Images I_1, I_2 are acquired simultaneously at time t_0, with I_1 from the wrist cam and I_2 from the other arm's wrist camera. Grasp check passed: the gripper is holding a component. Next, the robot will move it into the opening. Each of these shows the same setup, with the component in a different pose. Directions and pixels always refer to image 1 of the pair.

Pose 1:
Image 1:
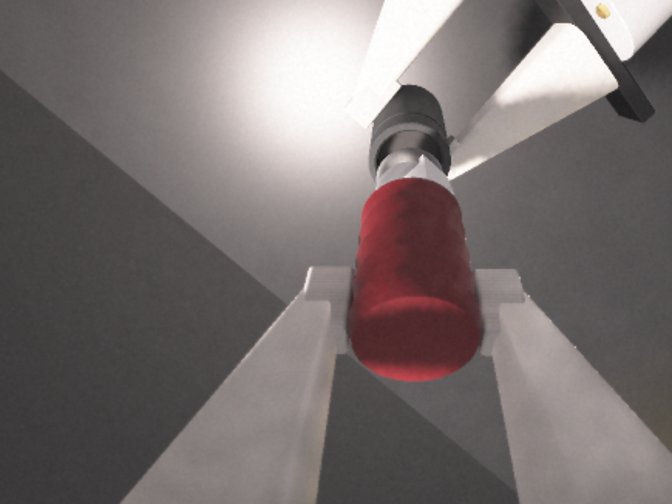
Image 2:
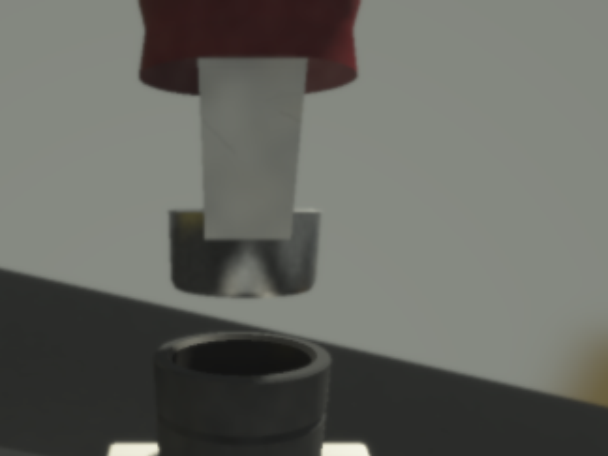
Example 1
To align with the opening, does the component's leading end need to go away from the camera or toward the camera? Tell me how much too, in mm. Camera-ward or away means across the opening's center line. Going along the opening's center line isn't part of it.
0 mm
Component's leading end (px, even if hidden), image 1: (410, 178)
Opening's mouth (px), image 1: (409, 164)

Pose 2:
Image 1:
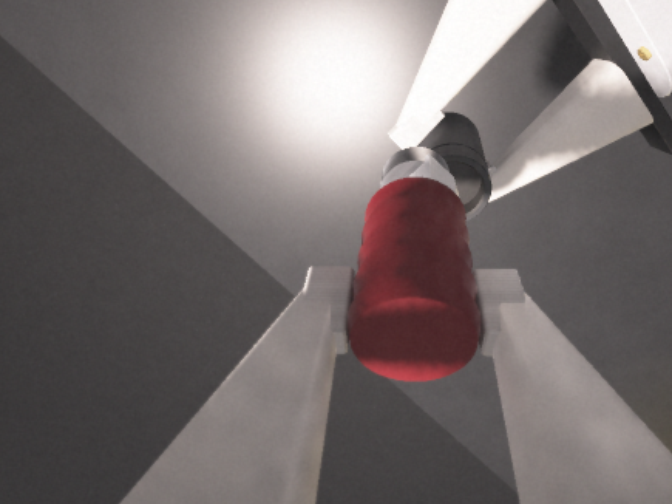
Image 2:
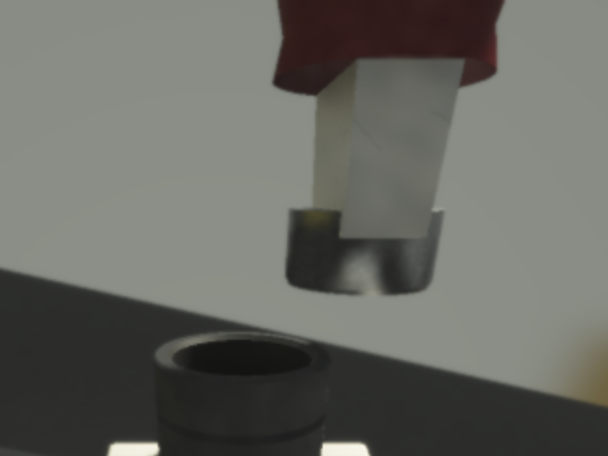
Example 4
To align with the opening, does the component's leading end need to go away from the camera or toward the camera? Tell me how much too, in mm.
12 mm away
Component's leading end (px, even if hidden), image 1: (415, 177)
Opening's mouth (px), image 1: (451, 192)

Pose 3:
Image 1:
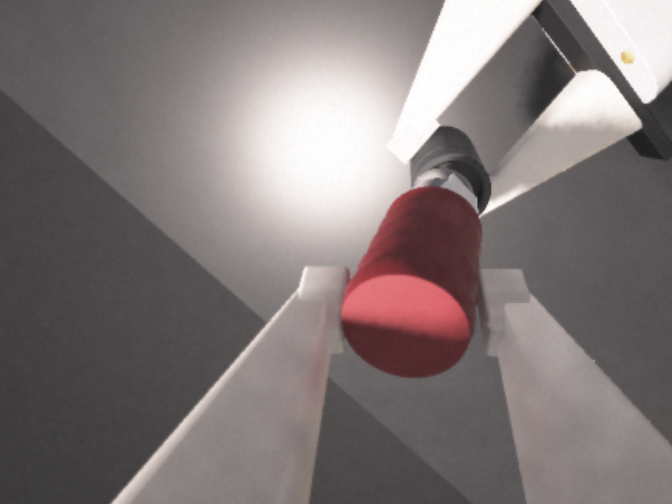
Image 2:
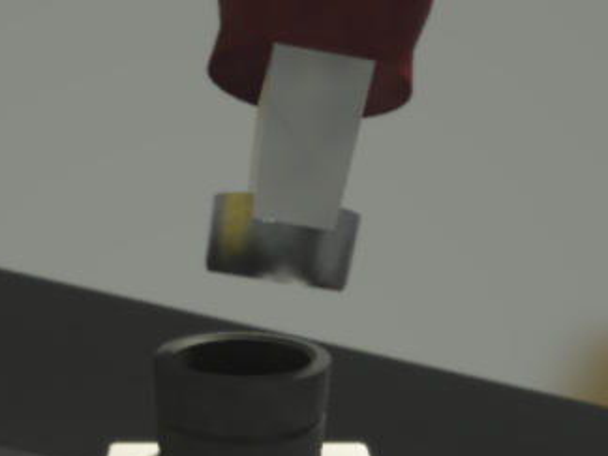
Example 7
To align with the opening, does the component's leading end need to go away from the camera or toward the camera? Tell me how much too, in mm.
3 mm away
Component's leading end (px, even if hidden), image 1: (441, 199)
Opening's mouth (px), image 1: (451, 193)

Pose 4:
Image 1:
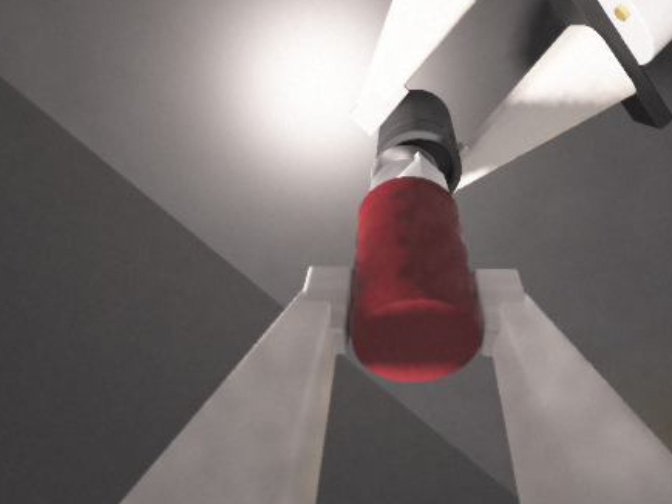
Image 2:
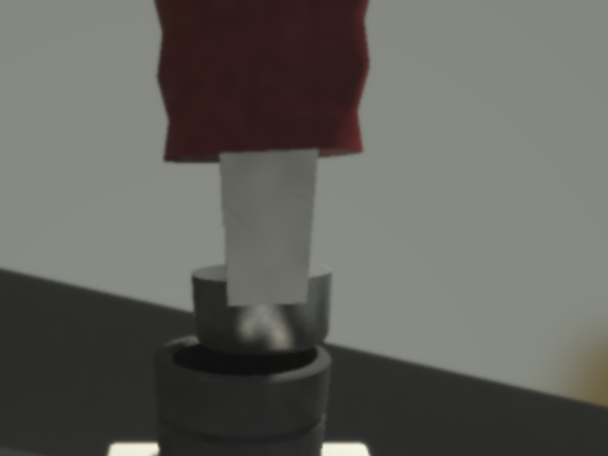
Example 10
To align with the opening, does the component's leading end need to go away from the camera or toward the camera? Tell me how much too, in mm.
0 mm
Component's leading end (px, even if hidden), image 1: (404, 175)
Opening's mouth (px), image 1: (418, 173)
